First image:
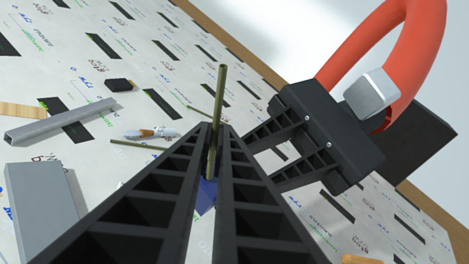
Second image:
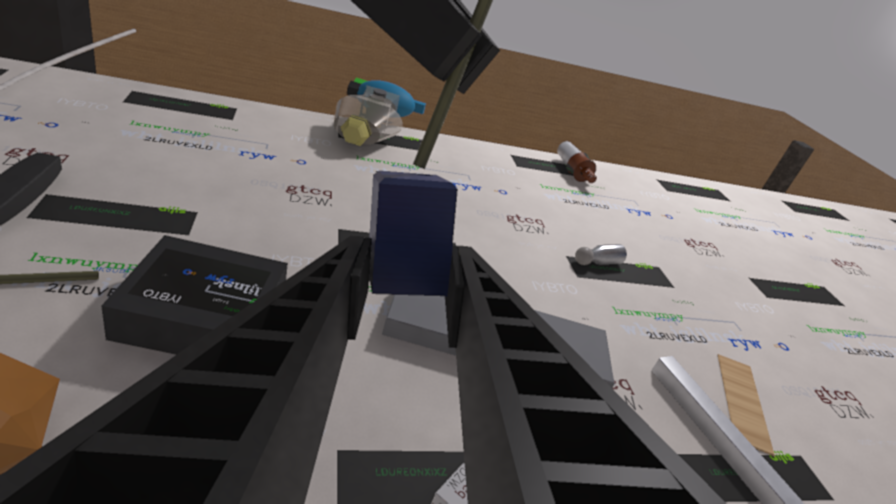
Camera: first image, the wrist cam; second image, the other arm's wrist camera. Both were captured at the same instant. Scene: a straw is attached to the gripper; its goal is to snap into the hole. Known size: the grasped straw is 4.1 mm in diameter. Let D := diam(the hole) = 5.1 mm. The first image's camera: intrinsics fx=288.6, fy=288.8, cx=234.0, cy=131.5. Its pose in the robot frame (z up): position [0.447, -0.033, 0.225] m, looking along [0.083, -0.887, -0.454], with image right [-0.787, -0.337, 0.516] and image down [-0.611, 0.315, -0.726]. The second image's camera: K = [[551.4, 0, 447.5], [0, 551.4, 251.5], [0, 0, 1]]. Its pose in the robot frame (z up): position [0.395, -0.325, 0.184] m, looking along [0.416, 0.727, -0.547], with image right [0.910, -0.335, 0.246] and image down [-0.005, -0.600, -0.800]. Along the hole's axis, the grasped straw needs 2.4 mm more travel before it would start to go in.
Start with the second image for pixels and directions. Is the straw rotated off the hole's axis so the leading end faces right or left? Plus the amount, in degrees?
18° left
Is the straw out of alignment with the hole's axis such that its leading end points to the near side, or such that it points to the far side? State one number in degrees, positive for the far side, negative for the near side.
-1
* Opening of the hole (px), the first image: [206, 176]
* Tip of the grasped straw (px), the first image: [209, 177]
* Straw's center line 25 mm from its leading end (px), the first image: [212, 150]
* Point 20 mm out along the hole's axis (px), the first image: [215, 162]
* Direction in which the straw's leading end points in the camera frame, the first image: [-0.14, 0.74, 0.66]
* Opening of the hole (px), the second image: [424, 175]
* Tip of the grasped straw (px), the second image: [418, 166]
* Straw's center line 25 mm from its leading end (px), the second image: [450, 89]
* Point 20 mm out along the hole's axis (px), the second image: [430, 108]
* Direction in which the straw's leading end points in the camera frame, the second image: [-0.38, 0.91, 0.16]
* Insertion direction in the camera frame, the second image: [-0.09, 0.98, 0.20]
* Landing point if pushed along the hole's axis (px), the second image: [418, 174]
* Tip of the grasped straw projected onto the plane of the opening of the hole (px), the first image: [208, 179]
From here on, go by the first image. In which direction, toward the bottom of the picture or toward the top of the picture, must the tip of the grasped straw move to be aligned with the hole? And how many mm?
1.7 mm up
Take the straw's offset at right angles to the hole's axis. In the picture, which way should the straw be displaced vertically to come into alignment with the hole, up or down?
Up
